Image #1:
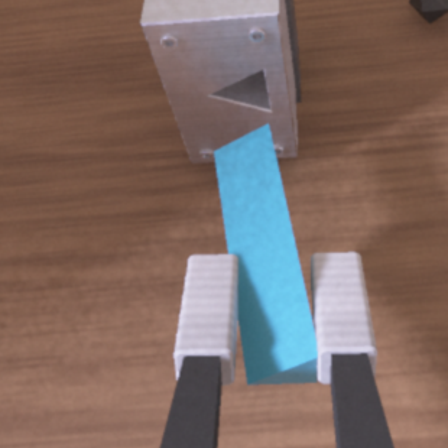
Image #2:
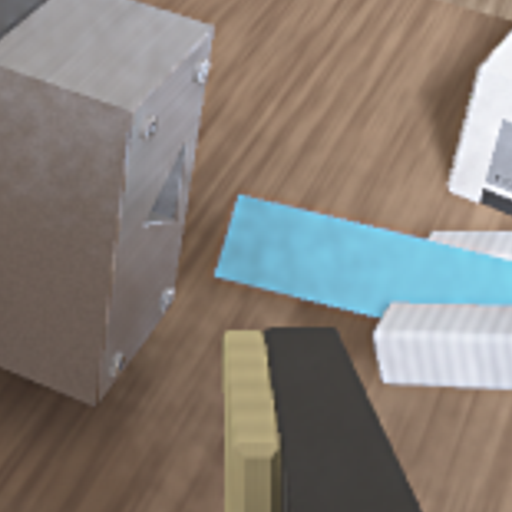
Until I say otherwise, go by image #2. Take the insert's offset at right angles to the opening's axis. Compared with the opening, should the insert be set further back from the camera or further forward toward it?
Further forward

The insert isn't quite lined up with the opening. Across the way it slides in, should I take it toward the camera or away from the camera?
toward

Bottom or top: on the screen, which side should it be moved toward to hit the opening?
top

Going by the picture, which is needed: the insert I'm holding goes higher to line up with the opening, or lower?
higher

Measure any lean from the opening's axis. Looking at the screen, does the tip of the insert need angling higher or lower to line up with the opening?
Higher

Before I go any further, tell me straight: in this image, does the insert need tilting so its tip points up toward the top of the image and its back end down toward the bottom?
Yes

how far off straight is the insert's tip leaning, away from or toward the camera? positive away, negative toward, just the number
-8°

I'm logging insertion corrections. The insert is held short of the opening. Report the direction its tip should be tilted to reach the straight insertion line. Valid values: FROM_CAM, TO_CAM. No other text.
FROM_CAM
